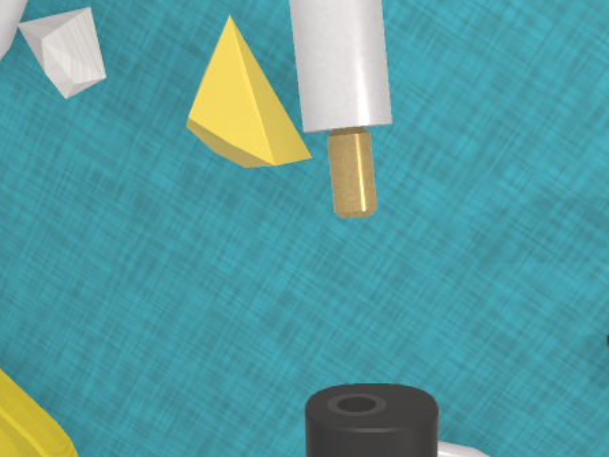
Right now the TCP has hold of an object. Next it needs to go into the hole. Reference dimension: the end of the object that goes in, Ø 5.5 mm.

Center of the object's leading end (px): x=356, y=216
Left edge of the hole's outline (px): x=336, y=404
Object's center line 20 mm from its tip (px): x=340, y=52
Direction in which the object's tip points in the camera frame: [0.09, 0.97, 0.23]
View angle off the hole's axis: 67.9°
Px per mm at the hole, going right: 7.0
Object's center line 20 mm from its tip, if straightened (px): x=355, y=51
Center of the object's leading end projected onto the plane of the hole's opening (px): x=357, y=416
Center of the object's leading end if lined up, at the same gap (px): x=355, y=210

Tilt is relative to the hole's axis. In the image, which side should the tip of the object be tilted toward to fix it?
Left

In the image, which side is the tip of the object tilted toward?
Right

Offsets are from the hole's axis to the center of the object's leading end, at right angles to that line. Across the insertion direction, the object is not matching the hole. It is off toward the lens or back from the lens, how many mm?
Toward the lens, 4.4 mm.

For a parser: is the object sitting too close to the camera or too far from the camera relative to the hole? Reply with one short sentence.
It is too close to the camera.

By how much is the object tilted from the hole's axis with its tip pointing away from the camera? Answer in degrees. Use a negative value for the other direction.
-7.2

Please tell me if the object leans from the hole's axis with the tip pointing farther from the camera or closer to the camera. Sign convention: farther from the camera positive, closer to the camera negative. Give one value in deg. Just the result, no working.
-7.2
